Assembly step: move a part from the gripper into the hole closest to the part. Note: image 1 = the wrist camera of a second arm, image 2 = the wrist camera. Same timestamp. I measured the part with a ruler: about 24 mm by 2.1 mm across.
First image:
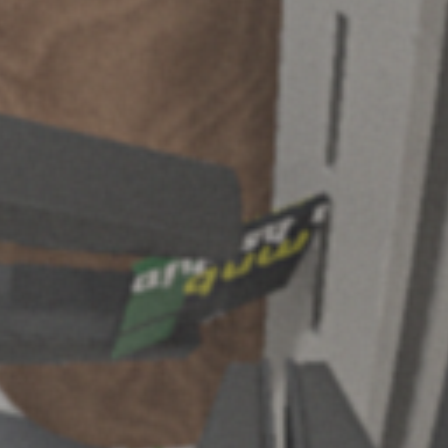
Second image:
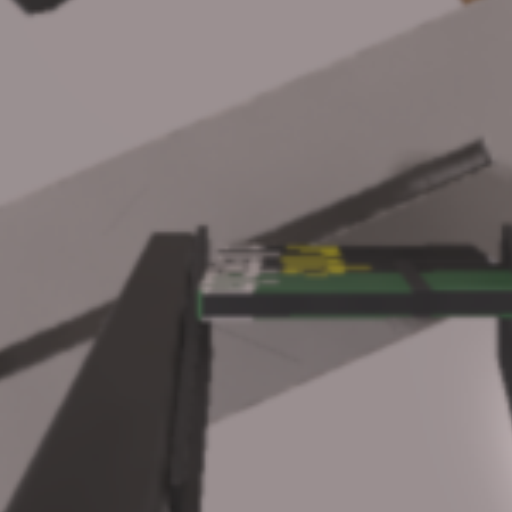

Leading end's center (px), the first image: (305, 241)
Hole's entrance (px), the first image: (319, 276)
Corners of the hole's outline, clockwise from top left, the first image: (319, 207), (330, 215), (318, 339), (308, 330)
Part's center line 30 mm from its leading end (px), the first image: (133, 310)
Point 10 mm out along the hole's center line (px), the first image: (265, 298)
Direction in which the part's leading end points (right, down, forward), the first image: [0.84, -0.26, 0.48]
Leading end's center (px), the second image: (346, 256)
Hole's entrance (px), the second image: (372, 202)
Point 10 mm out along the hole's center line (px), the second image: (379, 209)
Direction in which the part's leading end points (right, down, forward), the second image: [0.01, 0.16, 0.99]
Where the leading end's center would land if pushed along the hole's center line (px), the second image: (346, 256)
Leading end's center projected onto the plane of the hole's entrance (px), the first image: (306, 241)
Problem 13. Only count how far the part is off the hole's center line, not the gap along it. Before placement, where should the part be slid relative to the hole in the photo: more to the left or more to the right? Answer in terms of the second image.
It should be slid more to the right.
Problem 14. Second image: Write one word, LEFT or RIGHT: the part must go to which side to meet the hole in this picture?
RIGHT
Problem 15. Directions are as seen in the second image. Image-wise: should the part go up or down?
Up
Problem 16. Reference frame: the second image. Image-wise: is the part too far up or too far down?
Too far down
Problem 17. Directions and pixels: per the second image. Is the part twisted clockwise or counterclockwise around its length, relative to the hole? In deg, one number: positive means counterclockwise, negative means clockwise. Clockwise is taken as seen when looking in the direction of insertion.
-23
